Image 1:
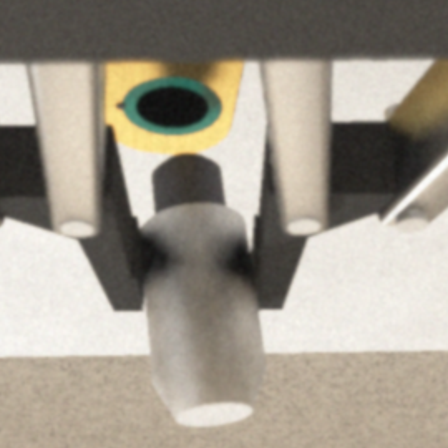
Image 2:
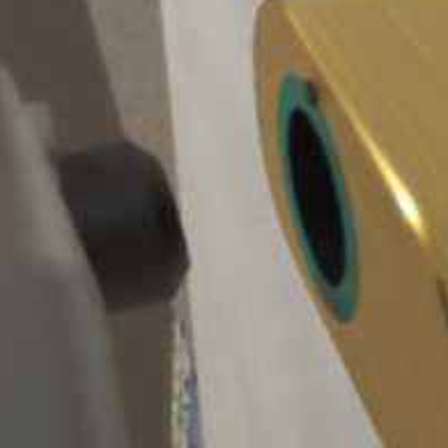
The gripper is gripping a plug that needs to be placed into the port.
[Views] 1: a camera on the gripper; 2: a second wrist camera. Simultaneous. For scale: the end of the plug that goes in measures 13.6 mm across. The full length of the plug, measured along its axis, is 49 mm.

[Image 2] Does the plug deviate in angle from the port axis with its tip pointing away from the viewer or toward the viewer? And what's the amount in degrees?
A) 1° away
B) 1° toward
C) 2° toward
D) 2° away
C

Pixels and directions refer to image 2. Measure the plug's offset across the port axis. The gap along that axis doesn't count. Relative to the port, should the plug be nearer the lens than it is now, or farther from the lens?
Nearer

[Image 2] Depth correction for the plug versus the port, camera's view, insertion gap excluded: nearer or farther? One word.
nearer

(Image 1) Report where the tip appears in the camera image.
(185, 166)

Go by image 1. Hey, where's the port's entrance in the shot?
(172, 107)

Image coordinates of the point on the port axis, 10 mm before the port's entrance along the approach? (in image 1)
(171, 152)

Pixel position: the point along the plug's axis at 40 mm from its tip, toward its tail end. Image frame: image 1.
(208, 364)

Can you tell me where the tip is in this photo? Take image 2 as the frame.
(172, 211)

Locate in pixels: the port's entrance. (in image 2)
(315, 196)

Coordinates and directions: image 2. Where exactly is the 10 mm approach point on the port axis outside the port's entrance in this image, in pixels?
(187, 214)

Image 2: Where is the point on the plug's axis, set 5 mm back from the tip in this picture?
(112, 226)

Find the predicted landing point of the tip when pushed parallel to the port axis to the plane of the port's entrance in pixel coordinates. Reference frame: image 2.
(300, 193)

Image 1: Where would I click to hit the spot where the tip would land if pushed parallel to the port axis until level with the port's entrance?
(185, 120)

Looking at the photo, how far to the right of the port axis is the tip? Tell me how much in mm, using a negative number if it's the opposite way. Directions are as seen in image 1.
3

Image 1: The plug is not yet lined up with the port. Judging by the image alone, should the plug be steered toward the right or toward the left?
Toward the left

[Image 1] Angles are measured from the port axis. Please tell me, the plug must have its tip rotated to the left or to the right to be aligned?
To the right.

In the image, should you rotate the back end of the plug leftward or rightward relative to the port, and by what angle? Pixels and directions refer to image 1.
Leftward, 6°
